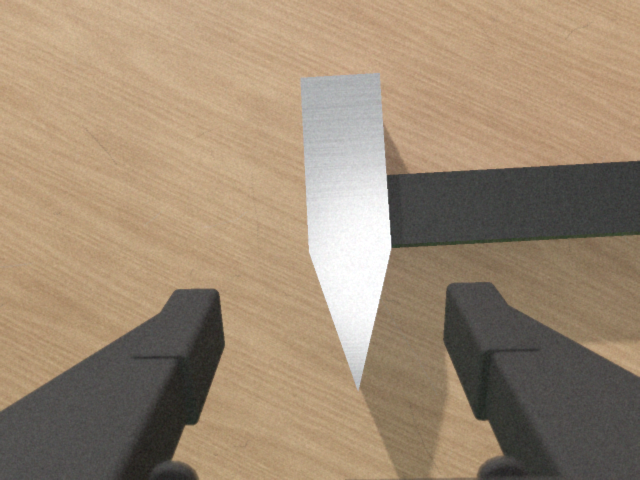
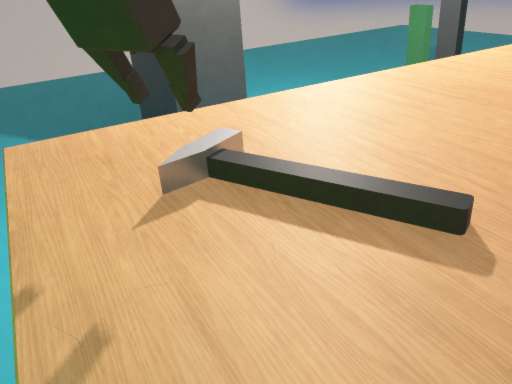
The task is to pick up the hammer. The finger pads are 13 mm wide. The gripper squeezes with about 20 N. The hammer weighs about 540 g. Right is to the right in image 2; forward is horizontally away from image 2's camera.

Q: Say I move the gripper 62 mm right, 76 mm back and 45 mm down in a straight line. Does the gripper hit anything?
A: No
